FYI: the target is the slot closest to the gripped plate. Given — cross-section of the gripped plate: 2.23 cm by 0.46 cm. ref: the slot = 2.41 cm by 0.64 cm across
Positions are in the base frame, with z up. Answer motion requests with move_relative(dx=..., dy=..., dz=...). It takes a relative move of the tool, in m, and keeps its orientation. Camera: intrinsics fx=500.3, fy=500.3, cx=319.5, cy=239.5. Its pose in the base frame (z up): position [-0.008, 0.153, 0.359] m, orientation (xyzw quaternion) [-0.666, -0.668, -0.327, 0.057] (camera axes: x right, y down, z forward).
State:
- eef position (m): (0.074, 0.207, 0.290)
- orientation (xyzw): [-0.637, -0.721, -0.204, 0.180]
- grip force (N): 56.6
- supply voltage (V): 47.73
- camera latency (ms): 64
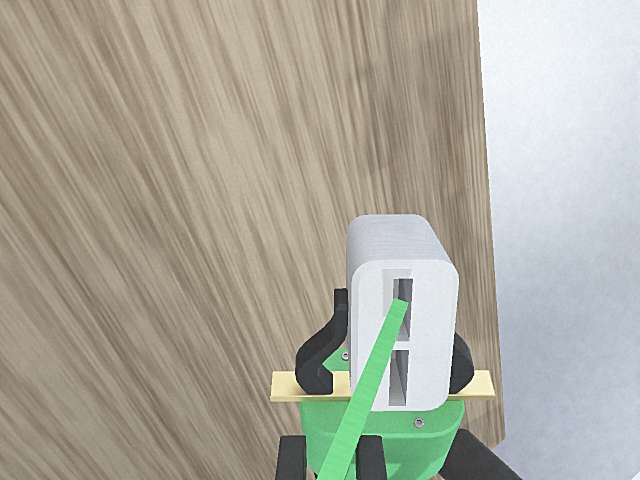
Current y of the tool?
0.207 m

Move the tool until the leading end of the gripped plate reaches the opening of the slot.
move_relative(dx=0.000, dy=0.010, dz=-0.008)
